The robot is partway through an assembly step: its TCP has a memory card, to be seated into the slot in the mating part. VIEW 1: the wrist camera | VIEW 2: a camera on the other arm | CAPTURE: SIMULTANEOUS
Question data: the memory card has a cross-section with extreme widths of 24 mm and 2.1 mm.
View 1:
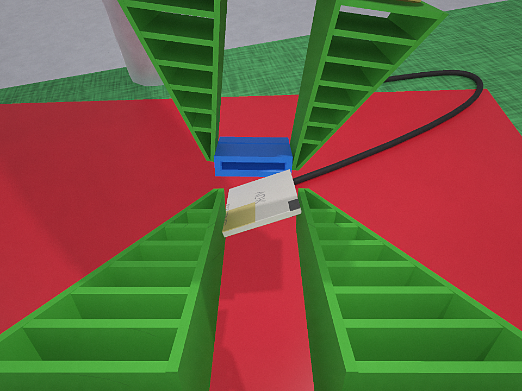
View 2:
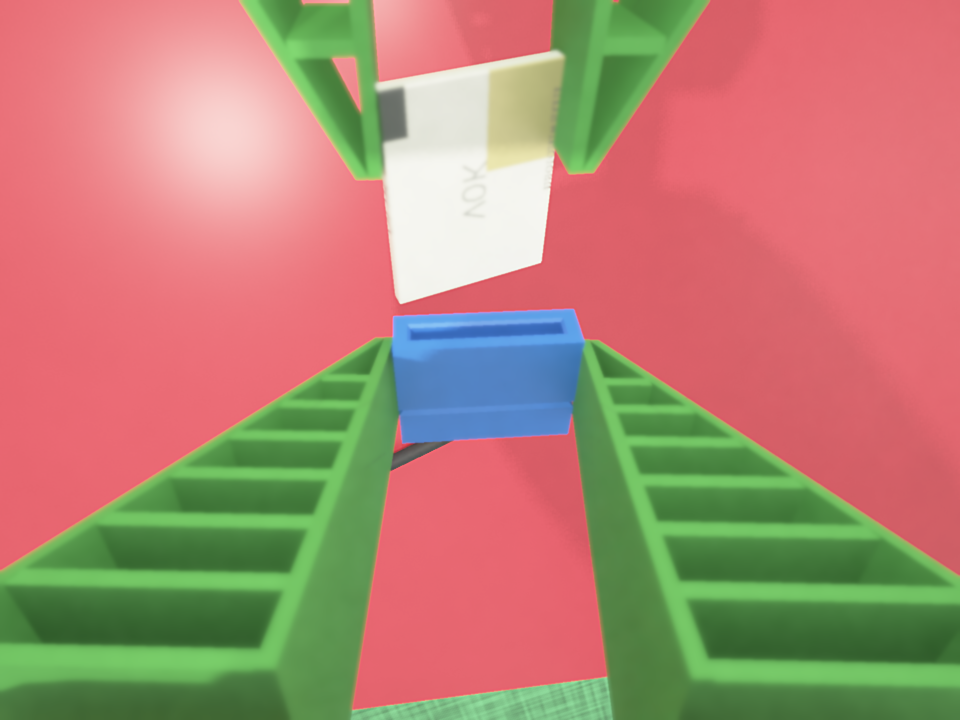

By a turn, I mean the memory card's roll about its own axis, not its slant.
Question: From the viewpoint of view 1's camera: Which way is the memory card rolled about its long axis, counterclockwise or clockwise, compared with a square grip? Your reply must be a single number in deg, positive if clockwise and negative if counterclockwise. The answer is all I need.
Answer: -18.9
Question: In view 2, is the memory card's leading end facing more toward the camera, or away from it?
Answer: Away
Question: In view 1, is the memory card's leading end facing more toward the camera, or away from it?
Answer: Away
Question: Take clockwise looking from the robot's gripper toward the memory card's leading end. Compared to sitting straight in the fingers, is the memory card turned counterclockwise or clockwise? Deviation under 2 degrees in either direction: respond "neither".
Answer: Counterclockwise
